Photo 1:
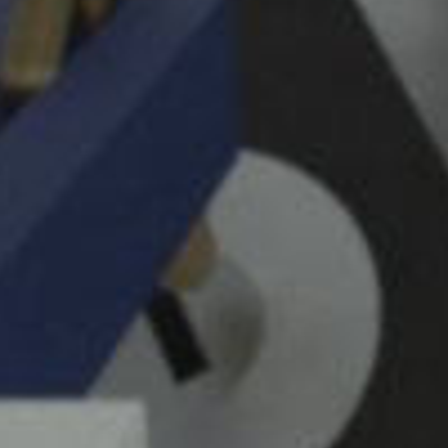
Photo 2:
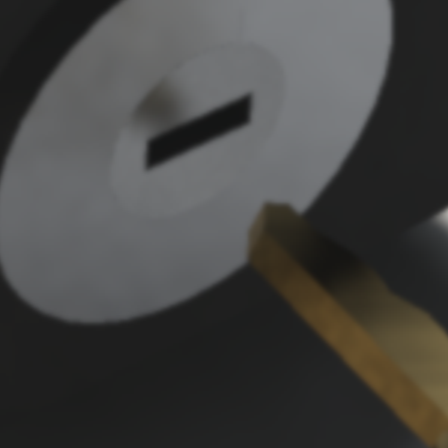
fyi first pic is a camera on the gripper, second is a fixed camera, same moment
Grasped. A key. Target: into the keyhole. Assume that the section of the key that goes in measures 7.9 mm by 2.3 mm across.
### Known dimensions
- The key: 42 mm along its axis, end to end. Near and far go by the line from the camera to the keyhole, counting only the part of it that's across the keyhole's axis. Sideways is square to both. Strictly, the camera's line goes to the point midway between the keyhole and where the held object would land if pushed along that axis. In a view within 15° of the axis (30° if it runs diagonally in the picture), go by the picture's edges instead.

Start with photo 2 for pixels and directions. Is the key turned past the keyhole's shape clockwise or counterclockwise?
clockwise

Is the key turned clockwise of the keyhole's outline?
Yes.

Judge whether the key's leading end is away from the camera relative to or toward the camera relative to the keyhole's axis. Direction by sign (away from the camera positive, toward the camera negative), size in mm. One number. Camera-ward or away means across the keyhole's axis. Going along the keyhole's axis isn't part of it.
4
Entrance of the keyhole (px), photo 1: (174, 332)
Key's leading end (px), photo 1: (200, 258)
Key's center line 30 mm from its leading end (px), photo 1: (103, 64)
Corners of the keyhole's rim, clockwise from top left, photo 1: (136, 296), (171, 278), (212, 369), (176, 387)
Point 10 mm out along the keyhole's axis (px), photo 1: (144, 279)
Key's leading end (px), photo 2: (268, 217)
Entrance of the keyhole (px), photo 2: (198, 131)
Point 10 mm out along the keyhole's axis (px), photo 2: (290, 223)
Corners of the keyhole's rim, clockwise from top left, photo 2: (145, 139), (252, 90), (250, 122), (144, 171)
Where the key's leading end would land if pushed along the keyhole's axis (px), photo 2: (217, 165)
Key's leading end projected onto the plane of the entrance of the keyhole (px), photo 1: (215, 288)

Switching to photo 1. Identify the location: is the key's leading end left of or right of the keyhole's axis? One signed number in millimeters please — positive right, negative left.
4
